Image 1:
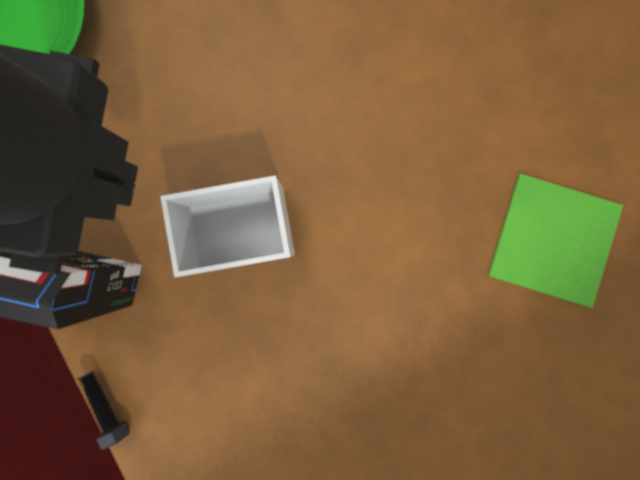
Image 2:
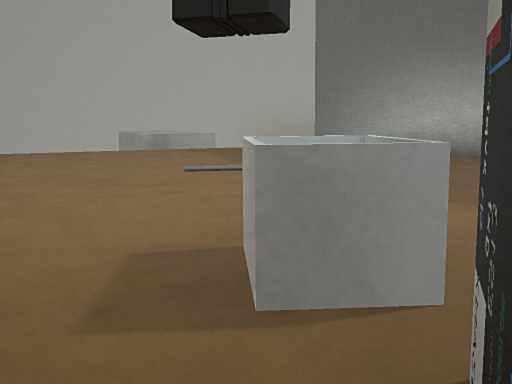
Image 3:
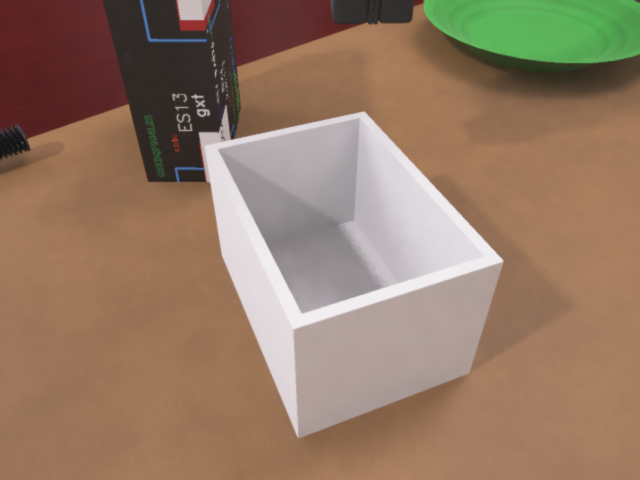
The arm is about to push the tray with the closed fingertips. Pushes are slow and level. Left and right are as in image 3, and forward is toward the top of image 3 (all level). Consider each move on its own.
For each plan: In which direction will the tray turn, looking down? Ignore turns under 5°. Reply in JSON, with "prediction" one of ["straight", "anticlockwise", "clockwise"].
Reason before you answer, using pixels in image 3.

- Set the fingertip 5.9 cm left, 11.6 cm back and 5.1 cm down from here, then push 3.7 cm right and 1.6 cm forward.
Center of mass: (334, 266)
Path: (192, 320) to (314, 283)
Looking along the push, its line passes 2.2 cm right of the center of mass.
Pushing on the right turns it counterclockwise.
Answer: {"prediction": "anticlockwise"}

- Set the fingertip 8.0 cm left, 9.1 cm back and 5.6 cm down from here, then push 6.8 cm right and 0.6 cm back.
Center of mass: (334, 266)
Path: (146, 272) to (342, 286)
Looking along the push, its line passes 2.3 cm right of the center of mass.
Pushing on the right turns it counterclockwise.
Answer: {"prediction": "anticlockwise"}
